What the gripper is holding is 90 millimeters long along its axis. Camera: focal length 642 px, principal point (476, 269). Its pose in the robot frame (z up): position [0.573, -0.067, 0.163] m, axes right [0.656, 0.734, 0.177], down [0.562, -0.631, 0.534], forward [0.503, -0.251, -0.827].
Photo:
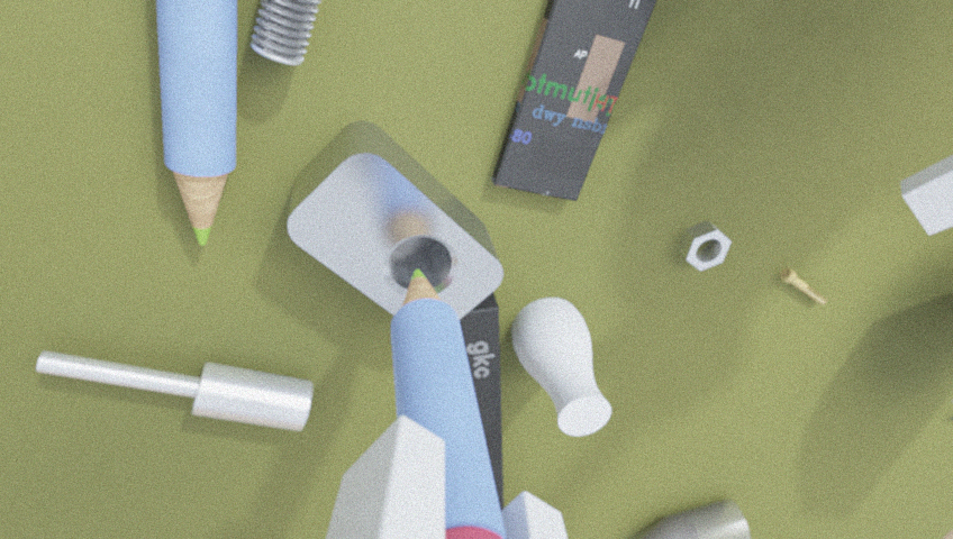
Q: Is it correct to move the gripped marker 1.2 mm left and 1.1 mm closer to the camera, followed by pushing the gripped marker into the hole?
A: Not yet. That move goes the wrong way. Move the gripped marker 1.2 mm right and 1.1 mm closer to the camera. Then guide it straight in.
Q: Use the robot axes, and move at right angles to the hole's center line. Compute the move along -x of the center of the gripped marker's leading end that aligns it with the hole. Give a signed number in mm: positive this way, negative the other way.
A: +0.2
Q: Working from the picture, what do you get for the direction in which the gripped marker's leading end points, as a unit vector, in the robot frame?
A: [0.01, 0.02, -1.00]
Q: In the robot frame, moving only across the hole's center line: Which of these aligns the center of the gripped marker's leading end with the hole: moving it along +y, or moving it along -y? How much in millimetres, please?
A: +y, 1.6 mm
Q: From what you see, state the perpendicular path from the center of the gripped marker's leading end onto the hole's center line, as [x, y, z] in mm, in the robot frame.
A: [-0.2, 1.6, 0.0]
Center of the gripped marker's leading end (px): (417, 272)
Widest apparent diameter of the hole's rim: 64 px
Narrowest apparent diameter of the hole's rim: 54 px
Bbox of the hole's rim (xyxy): [388, 239, 452, 293]
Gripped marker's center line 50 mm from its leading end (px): (437, 410)
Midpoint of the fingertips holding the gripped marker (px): (454, 496)
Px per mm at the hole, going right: 3.8
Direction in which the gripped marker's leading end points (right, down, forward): [-0.16, -0.54, 0.82]
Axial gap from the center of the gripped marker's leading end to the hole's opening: 0.2 mm
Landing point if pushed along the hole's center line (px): (417, 271)
